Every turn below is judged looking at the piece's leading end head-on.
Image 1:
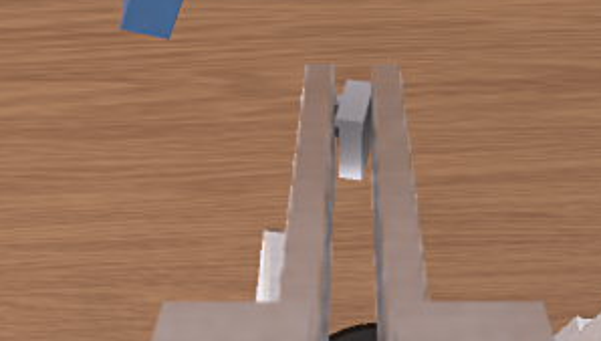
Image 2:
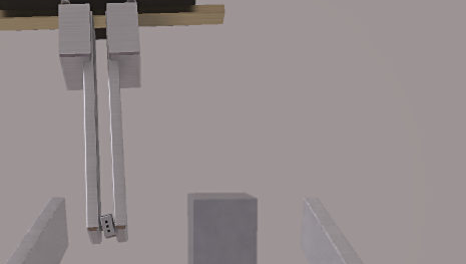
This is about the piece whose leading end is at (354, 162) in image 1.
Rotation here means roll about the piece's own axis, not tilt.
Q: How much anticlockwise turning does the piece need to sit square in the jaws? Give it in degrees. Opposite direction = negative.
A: -11

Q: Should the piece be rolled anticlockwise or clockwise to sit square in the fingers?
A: clockwise
